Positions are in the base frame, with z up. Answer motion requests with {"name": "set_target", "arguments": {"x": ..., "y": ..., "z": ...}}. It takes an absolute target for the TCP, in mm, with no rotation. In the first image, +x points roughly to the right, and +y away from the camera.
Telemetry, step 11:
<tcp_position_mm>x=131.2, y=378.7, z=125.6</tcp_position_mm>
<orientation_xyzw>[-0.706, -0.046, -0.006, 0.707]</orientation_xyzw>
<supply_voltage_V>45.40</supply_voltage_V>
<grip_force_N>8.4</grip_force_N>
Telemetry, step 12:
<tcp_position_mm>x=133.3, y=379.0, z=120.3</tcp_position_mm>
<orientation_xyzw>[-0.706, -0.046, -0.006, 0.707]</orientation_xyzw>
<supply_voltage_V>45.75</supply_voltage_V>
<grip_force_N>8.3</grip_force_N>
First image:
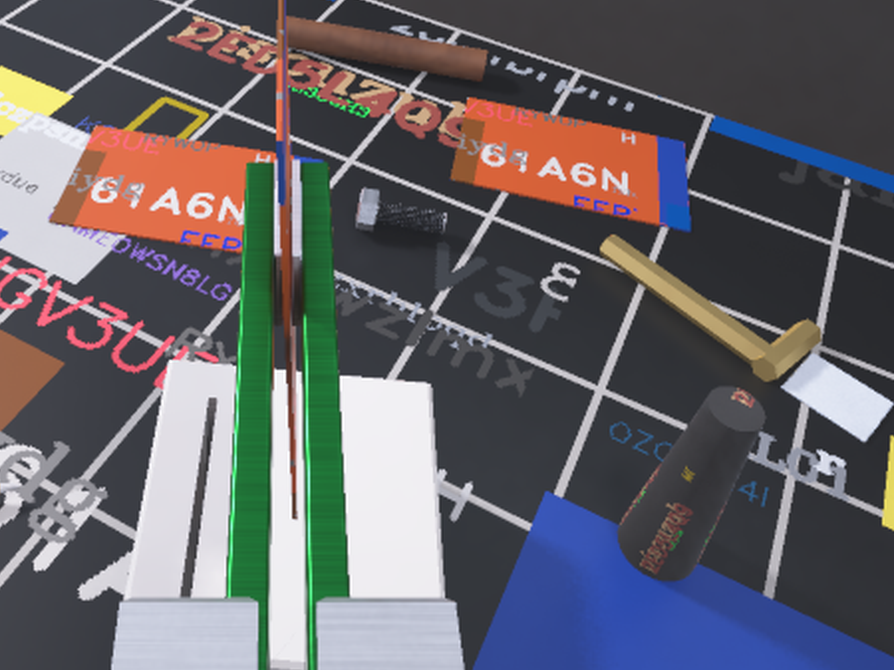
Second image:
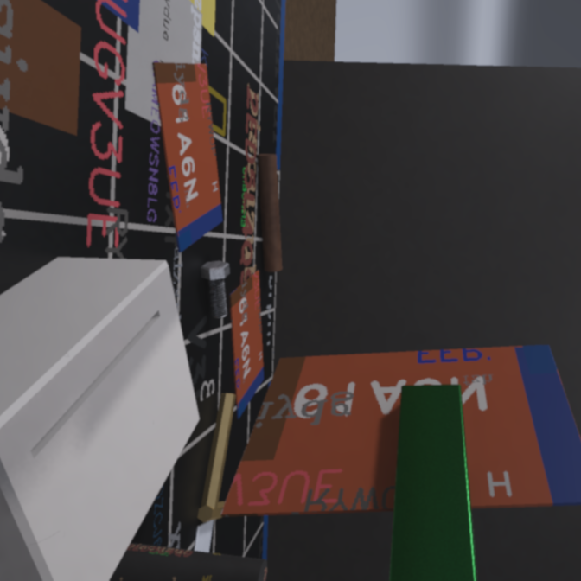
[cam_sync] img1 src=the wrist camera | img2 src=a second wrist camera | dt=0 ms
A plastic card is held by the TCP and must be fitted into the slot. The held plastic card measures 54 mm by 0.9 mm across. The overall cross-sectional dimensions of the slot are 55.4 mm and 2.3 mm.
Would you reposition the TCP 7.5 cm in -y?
{"name": "set_target", "arguments": {"x": 133.3, "y": 304.0, "z": 120.3}}

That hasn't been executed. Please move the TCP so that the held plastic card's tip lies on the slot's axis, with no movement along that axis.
{"name": "set_target", "arguments": {"x": 115.0, "y": 377.4, "z": 120.3}}
